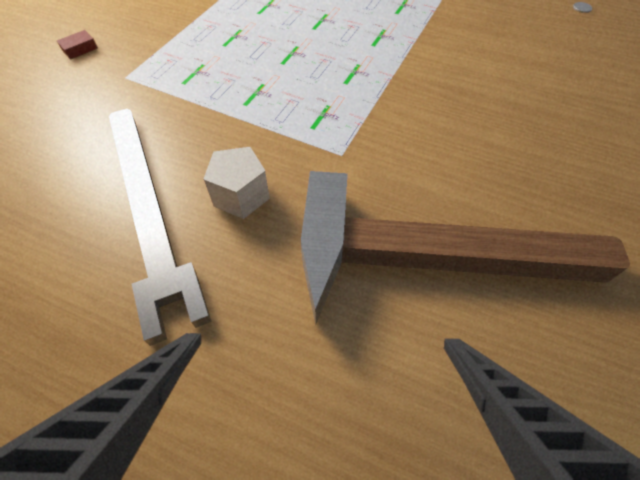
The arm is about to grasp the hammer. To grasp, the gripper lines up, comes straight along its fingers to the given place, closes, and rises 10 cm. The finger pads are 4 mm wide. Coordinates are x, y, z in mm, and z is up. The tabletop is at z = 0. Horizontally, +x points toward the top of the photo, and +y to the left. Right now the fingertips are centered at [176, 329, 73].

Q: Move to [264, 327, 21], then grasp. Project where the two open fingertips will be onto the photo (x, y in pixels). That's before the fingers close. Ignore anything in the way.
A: [248, 225] and [400, 228]

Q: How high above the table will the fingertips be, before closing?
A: 21 mm

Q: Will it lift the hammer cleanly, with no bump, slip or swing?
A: Yes

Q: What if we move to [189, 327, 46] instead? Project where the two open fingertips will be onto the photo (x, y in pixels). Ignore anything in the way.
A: [223, 328] and [427, 332]
